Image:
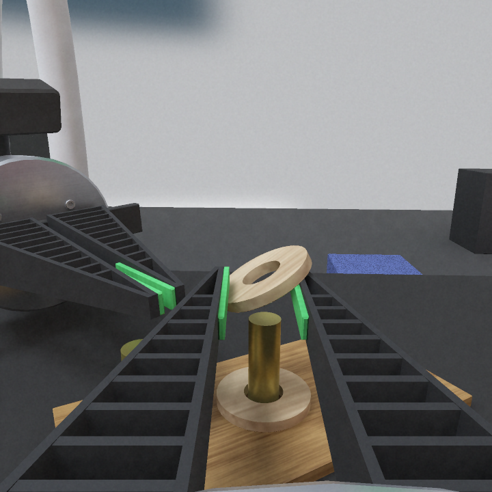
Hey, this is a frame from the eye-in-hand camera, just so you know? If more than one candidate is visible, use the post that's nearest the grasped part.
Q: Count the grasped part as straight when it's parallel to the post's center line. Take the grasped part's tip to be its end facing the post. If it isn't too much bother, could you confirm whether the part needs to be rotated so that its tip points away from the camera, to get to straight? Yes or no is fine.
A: No
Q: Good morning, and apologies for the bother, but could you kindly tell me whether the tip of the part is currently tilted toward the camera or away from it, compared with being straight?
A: Away
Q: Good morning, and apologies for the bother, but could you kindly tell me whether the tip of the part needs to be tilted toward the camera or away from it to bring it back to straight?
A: Toward
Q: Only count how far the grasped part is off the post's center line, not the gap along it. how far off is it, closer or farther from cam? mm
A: farther, 2.1 mm
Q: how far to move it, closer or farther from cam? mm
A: closer, 2.1 mm
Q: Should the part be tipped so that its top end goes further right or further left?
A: right
